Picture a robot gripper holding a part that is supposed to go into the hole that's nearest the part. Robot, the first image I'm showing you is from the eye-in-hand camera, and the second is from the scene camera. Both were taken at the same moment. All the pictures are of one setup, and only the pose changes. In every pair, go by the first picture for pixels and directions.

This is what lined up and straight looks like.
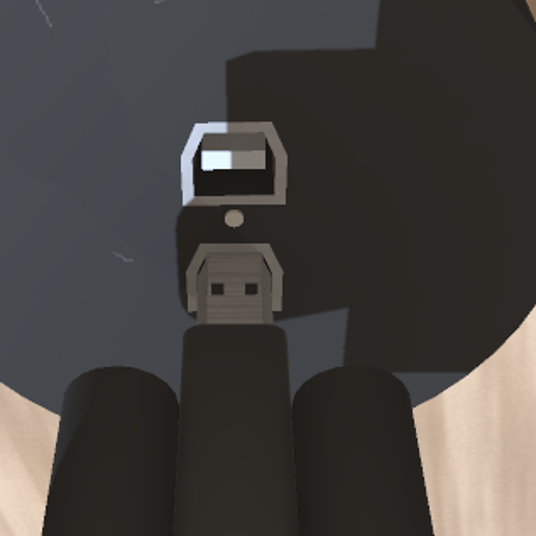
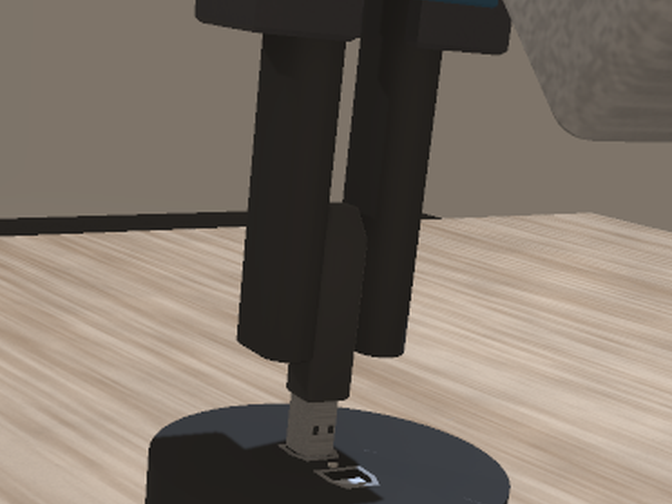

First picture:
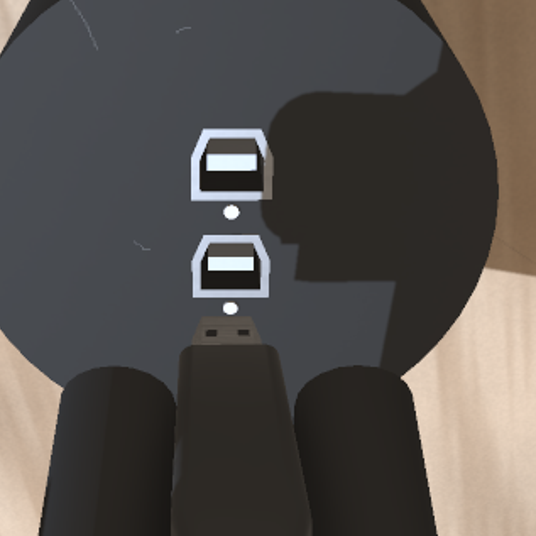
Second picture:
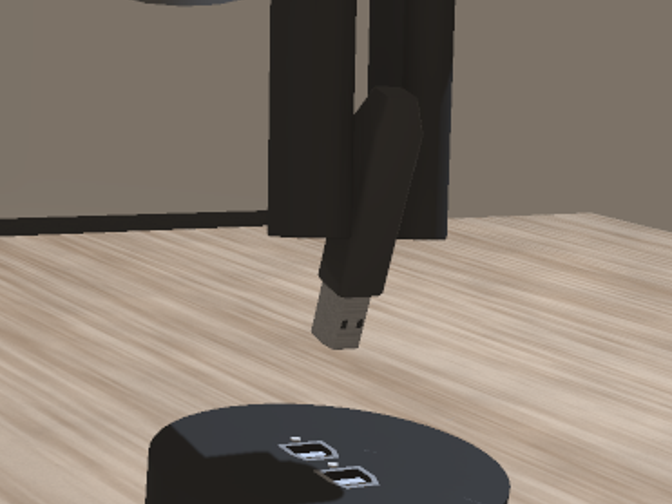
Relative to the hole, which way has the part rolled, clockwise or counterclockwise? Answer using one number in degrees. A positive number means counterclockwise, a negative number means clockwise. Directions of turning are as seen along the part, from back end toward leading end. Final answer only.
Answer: 0.3
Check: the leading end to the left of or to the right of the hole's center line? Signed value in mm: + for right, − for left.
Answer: -0.8
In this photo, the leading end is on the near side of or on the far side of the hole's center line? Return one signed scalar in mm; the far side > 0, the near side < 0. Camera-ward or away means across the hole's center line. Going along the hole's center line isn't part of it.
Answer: -3.6
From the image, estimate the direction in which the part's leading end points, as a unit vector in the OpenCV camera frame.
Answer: [0.02, -0.34, 0.94]
